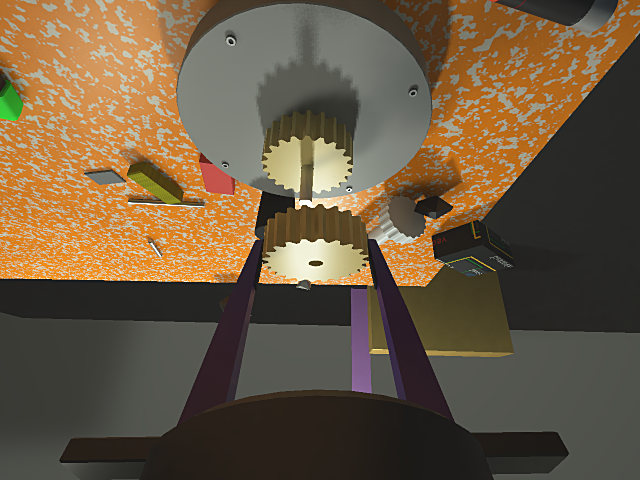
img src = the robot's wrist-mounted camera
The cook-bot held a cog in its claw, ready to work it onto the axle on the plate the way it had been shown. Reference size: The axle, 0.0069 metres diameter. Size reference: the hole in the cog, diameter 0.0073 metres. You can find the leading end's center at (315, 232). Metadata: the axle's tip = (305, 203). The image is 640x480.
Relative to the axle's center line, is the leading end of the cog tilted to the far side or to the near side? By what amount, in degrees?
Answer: far side, 2 degrees

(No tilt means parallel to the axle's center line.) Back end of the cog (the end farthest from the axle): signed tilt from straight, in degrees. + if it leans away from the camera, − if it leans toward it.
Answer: -2°
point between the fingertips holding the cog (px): (315, 241)
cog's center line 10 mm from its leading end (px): (315, 249)
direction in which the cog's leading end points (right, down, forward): [-0.01, -0.89, 0.46]
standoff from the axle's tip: 17.4 mm
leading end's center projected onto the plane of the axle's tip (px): (316, 202)
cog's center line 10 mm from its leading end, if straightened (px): (314, 249)
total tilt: 3 degrees
